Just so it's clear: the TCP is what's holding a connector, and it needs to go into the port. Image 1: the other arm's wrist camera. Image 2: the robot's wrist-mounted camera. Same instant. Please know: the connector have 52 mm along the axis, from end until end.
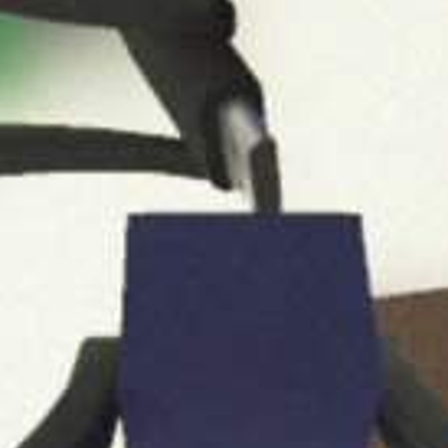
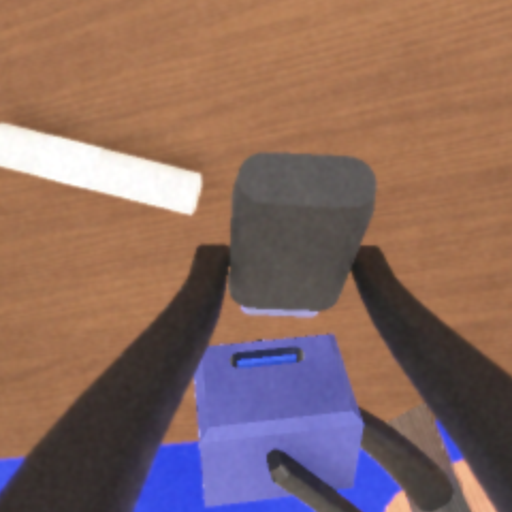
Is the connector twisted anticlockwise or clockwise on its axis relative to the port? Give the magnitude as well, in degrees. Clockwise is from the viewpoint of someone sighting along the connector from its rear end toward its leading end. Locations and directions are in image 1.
Clockwise, 8.6°

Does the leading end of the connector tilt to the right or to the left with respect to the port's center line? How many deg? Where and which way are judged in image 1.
Right, 23.9°

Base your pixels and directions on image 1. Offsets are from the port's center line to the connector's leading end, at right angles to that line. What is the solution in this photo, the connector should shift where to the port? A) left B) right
B

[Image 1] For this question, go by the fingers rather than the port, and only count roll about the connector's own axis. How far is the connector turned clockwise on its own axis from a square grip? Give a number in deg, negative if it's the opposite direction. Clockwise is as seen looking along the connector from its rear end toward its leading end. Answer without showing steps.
0.6

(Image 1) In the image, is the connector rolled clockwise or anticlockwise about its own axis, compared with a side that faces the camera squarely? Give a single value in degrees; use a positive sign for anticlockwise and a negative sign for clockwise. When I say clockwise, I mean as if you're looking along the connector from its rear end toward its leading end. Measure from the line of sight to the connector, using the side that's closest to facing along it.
17.4

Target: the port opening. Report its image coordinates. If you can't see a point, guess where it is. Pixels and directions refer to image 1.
(284, 292)

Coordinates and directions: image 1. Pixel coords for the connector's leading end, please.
(266, 182)

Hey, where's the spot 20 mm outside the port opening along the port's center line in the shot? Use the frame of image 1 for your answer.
(277, 188)

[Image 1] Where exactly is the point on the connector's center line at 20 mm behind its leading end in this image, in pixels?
(210, 100)

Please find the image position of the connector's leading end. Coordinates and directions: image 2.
(280, 306)

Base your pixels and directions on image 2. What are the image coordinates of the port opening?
(267, 357)

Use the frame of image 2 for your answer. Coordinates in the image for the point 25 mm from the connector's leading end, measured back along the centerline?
(291, 256)

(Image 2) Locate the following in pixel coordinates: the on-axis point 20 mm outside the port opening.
(268, 297)

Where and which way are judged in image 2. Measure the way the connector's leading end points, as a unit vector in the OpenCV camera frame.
[-0.05, 0.49, 0.87]

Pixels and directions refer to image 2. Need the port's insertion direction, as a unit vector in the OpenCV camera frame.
[0.00, 0.80, 0.60]

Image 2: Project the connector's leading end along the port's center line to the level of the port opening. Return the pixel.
(278, 361)

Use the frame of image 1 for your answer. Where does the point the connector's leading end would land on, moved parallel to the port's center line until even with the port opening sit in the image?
(272, 282)
